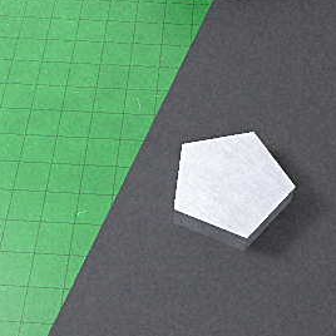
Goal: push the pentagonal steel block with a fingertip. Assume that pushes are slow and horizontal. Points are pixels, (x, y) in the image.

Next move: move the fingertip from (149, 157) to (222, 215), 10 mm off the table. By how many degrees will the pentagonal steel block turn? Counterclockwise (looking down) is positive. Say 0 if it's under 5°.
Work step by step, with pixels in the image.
In the image, it goes mostly right.
The center of mass is at (229, 188).
The push's line passes below the center of mass.
Pushing right, below the center of mass, turns it counterclockwise.
Answer: 32
